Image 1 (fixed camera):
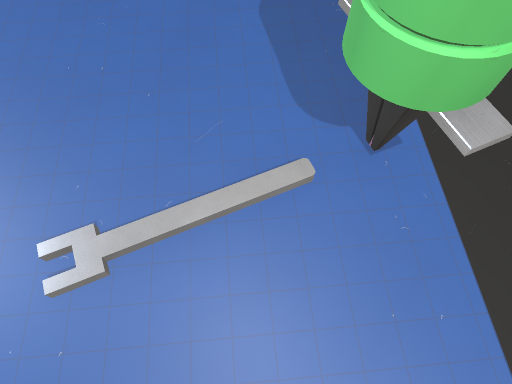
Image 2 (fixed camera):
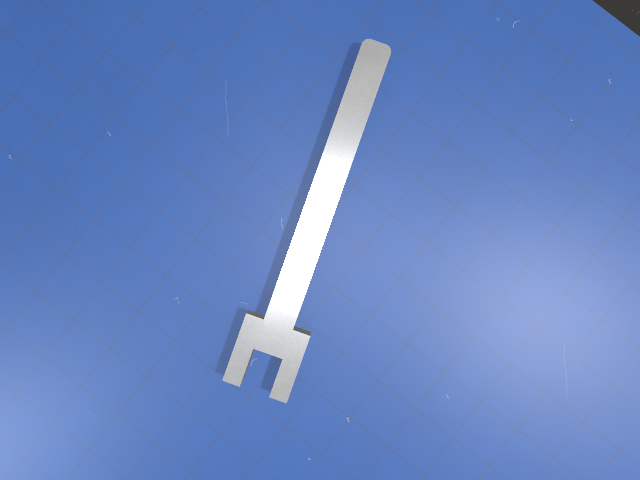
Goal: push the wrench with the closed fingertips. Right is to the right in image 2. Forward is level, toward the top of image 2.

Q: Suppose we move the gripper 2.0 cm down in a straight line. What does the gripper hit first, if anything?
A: The table
